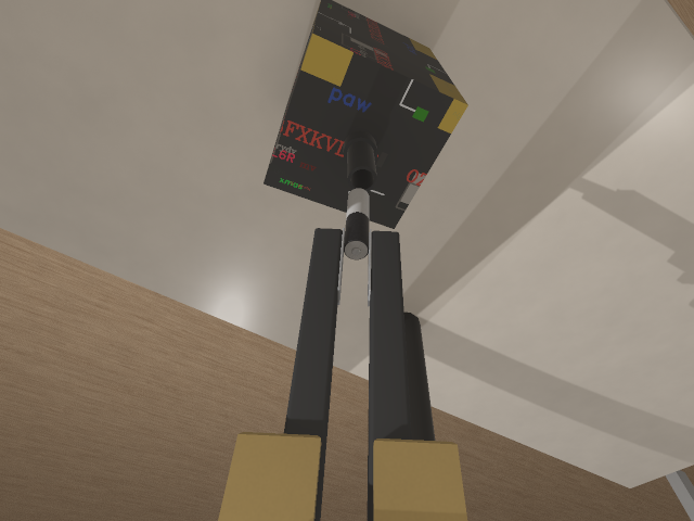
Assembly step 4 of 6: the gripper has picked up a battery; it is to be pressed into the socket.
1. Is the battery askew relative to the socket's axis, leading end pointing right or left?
right
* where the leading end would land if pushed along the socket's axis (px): [358, 193]
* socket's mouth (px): [362, 179]
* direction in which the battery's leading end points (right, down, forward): [0.03, -0.60, 0.80]
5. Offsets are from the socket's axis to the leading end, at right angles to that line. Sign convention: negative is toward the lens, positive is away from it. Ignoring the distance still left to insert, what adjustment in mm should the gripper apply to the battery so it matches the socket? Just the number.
-7.5
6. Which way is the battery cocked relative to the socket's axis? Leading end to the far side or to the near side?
far side
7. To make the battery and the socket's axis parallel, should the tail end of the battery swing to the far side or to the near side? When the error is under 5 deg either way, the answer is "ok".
ok
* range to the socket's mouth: 20.5 cm
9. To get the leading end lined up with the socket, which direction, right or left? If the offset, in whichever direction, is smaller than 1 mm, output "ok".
right
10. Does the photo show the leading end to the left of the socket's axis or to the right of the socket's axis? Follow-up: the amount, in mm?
2.5 mm left
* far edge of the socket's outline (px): [363, 189]
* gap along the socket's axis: 3.7 mm
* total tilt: 4 deg
